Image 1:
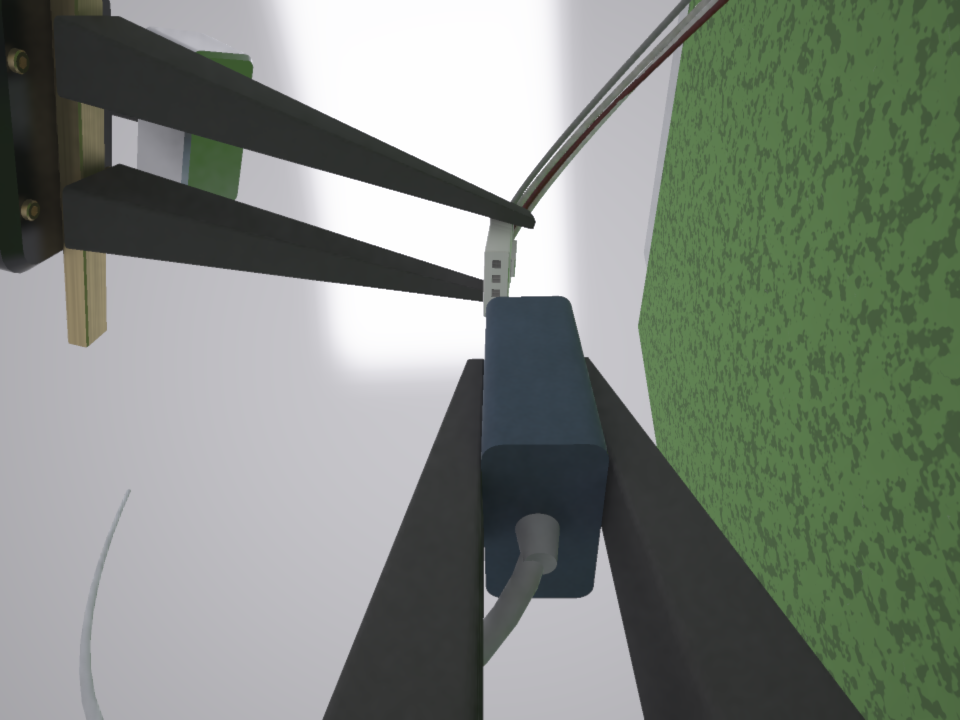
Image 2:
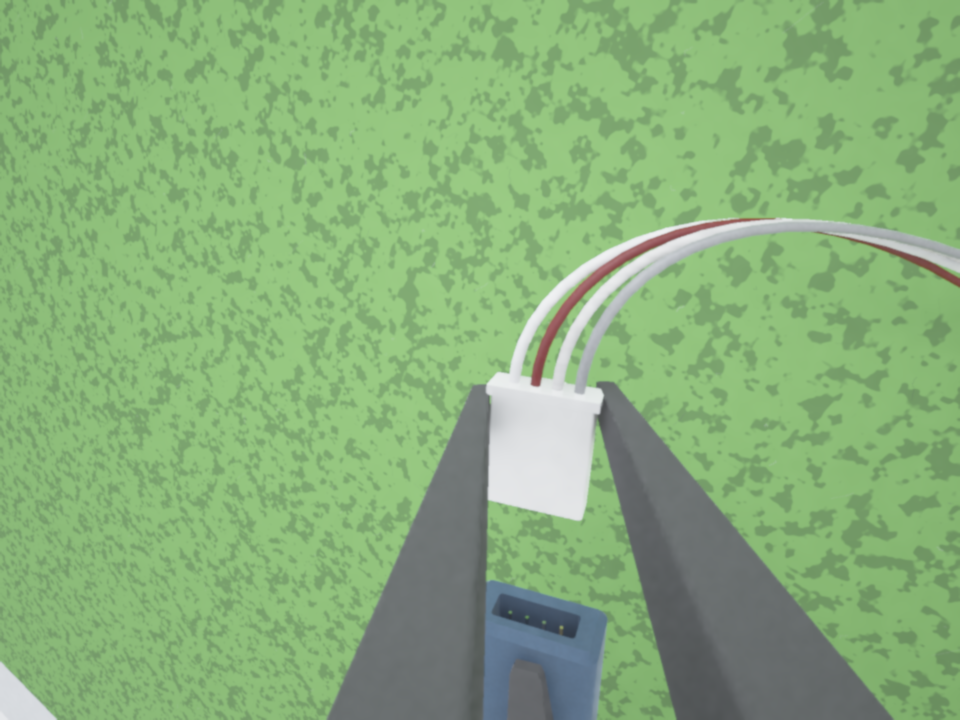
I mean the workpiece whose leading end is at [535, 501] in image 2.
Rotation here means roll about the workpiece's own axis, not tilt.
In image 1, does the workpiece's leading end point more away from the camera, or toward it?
toward
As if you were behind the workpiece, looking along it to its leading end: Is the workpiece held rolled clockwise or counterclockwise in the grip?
clockwise
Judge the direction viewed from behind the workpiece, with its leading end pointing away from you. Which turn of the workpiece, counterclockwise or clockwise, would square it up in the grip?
counterclockwise
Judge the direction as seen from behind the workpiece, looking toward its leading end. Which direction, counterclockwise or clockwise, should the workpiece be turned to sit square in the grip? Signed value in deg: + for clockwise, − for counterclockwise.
-16.5
